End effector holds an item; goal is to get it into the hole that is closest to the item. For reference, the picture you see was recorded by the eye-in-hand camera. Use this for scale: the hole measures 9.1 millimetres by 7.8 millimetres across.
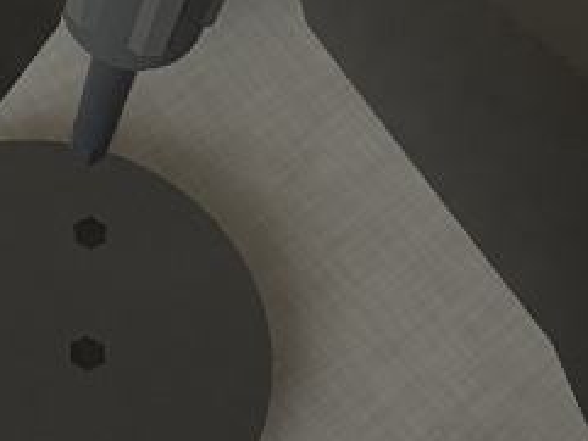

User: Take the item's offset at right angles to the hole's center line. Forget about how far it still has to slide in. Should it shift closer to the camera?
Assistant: Yes
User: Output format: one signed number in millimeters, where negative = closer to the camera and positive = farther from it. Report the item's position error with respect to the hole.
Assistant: 3
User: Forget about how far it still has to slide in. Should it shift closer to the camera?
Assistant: Yes
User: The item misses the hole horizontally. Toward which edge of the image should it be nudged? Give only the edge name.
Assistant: left
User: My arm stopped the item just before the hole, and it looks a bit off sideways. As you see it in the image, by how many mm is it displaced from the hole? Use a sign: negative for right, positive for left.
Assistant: -2 mm
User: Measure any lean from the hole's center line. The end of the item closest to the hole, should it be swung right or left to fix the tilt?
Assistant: It should be swung right.
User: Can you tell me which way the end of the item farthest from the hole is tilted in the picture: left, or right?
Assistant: Right
